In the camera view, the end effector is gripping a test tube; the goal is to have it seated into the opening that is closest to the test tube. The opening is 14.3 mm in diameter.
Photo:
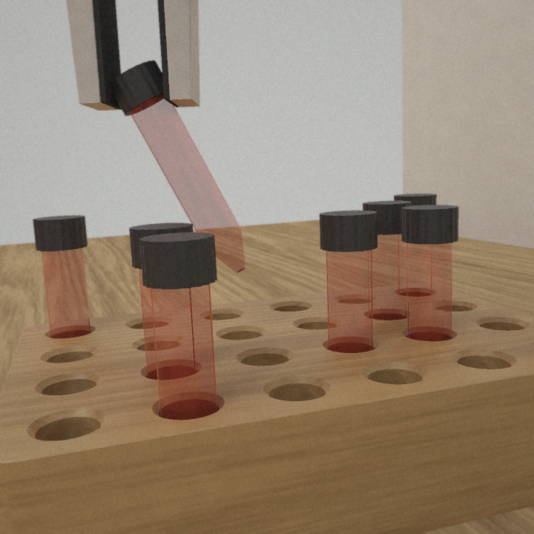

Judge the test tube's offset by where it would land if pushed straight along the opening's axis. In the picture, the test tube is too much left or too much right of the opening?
Too much right
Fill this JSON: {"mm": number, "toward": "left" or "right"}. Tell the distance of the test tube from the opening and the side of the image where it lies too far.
{"mm": 1.0, "toward": "right"}
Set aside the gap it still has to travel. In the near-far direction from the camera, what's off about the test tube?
It's too far from the camera.
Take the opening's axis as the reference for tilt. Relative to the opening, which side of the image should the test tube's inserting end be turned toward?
Left
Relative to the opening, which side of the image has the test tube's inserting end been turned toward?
Right
